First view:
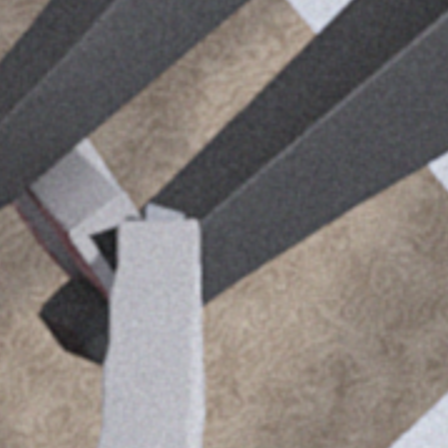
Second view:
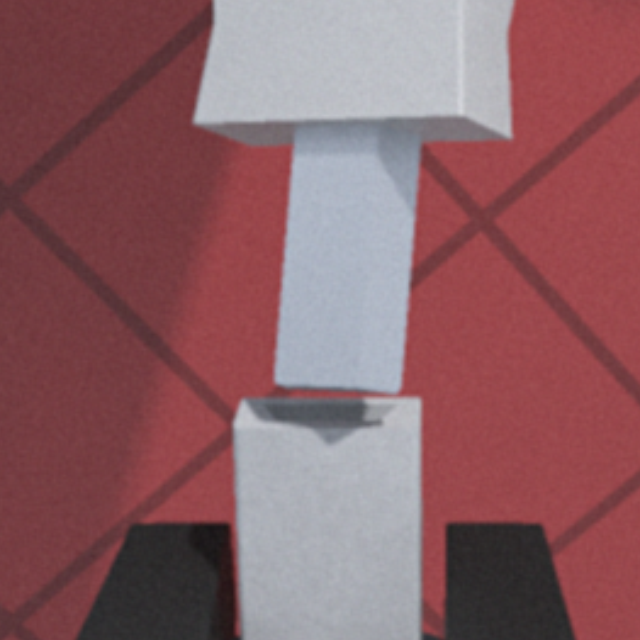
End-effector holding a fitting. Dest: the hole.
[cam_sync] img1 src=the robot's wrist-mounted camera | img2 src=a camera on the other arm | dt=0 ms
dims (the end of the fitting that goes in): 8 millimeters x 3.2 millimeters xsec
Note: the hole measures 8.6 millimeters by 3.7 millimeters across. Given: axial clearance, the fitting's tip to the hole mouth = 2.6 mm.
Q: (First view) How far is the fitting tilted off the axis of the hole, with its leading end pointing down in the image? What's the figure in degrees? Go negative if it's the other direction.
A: -7
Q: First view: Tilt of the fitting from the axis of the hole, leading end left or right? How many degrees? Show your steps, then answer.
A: Leading end at (167, 242)
30 mm back along its center line: (157, 407)
If it were straight, that would be at (289, 357)
The difference has a component of 124.5 px left
At about 11.95 px/mm, that's 124.5 / 11.95 = 10.4 mm
Its back end leans asin(10.4 / 30) = 20° that way, so its leading end points right
=> right, 20 deg
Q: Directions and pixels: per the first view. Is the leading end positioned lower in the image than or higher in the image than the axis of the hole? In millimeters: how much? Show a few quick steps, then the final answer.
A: Leading end at (167, 242), hole at (127, 259)
Gap along the axis ≈ 2.6 mm
Pushed straight in, it lands at (157, 233)
Its miss has a component of 22.0 px up in the image
Scale that way ≈ 10.38 px/mm
Offset = 22.0 / 10.38 = 2.1 mm
=> higher, 2.1 mm
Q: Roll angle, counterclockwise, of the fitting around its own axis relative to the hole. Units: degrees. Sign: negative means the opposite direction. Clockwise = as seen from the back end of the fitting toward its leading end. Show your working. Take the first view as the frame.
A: Across its leading end, its midline runs from (149, 242) to (184, 241)
Matched to the hole, that would run from (151, 250) to (182, 233)
So it's rolled about 28° clockwise
=> -28
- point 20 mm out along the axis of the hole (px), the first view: (200, 333)
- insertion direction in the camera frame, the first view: [-0.34, -0.40, 0.85]
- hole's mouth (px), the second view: (328, 412)
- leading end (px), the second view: (329, 389)
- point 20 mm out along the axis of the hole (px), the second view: (322, 88)
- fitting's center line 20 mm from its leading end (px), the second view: (356, 59)
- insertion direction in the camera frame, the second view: [0.00, 0.95, 0.31]
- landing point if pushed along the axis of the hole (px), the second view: (329, 430)
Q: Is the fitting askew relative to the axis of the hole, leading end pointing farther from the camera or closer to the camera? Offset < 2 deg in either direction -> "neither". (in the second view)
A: closer
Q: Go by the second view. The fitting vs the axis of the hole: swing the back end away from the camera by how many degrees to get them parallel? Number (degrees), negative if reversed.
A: -21
